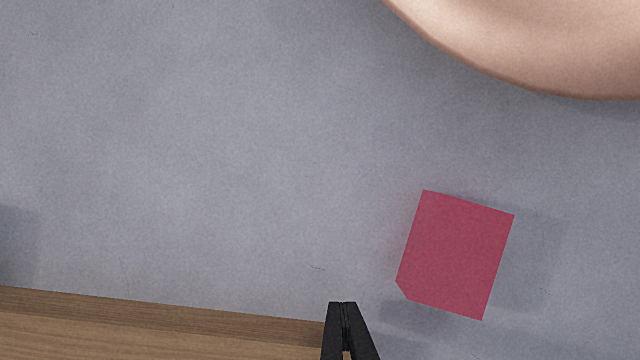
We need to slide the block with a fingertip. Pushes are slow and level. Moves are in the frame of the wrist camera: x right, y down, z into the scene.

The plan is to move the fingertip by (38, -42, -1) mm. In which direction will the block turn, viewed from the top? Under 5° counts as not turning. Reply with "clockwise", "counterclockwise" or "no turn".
clockwise
